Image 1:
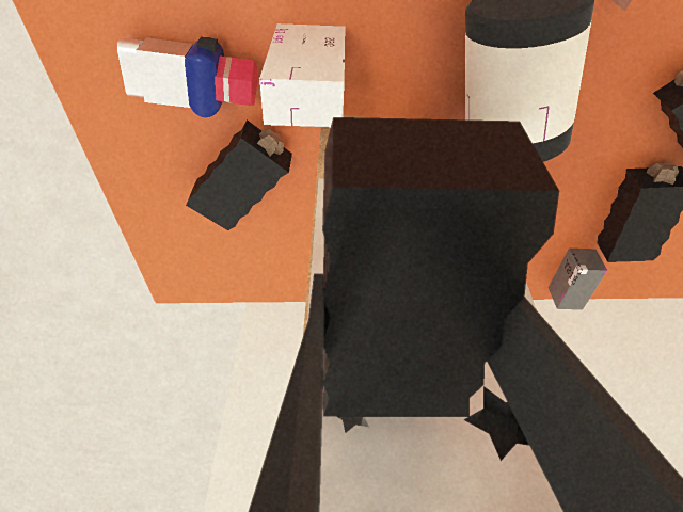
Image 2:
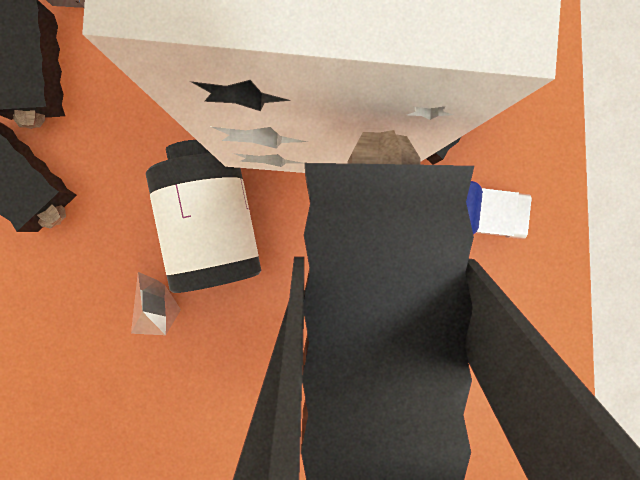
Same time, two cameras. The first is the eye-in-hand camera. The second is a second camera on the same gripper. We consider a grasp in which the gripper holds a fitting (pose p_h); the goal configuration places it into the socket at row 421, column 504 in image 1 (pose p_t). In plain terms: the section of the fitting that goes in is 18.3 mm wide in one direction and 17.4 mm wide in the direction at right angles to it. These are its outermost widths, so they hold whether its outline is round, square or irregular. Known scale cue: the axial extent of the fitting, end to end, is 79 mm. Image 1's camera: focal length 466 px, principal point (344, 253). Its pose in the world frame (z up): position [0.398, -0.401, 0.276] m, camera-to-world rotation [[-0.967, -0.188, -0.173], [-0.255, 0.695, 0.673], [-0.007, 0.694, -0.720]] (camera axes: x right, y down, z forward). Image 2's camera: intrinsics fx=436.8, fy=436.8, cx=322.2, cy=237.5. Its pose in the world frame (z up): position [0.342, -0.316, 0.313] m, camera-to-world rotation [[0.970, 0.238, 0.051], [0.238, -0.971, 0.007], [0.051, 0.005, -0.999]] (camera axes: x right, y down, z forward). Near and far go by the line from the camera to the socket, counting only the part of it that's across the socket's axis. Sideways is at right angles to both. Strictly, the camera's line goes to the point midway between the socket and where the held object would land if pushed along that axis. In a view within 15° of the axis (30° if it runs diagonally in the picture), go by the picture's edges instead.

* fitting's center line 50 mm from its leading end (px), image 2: (379, 341)
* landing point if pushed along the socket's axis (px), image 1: (386, 402)
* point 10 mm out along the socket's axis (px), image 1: (515, 404)
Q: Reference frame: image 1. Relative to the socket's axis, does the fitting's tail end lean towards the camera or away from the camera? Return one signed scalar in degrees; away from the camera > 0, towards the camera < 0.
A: -2.1
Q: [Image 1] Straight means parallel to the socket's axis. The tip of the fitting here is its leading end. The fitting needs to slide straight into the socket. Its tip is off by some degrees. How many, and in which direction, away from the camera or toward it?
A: 2.1 degrees, away from the camera.
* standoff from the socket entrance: 5 mm
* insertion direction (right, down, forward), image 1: [-0.09, 0.72, 0.69]
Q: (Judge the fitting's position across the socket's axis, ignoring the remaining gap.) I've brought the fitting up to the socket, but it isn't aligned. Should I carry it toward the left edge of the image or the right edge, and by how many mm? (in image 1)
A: The right edge, 31 mm
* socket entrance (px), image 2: (239, 95)
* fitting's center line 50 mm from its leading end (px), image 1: (412, 271)
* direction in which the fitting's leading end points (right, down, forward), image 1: [-0.03, 0.72, 0.70]
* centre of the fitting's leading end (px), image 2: (381, 135)
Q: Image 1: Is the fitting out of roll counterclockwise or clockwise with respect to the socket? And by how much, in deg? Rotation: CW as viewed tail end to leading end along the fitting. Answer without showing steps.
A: counterclockwise, 1.2°
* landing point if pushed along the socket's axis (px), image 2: (383, 114)
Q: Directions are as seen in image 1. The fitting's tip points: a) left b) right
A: b
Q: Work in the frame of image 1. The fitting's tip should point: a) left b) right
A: a
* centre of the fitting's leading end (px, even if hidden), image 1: (389, 393)
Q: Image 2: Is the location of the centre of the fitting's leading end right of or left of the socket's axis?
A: right
